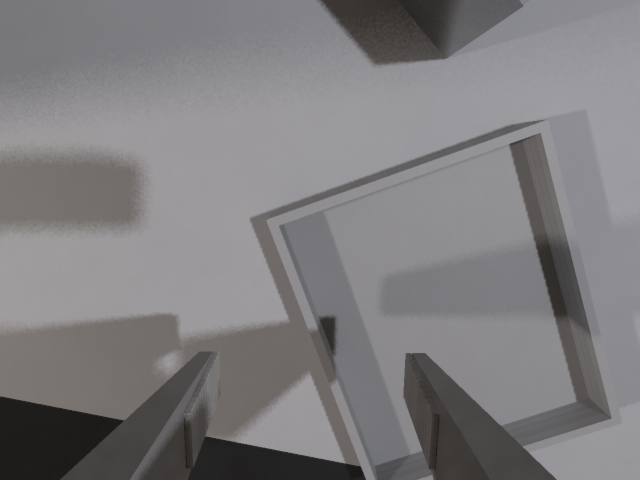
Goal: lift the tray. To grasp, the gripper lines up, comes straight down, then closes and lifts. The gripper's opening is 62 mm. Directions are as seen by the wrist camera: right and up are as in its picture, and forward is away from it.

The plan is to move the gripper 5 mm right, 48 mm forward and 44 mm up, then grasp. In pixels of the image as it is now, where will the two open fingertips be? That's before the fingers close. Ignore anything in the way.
(256, 242) and (395, 243)

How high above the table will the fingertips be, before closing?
6 mm

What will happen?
It's held firmly, and lifts cleanly.
